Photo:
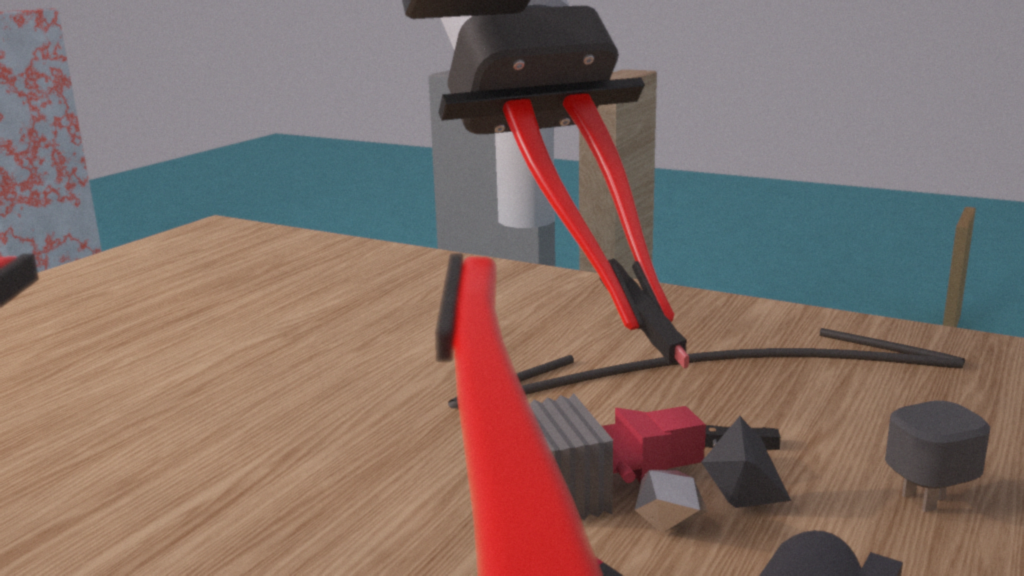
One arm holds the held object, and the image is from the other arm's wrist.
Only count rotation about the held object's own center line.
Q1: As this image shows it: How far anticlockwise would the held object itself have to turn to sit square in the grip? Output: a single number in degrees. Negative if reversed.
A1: -10
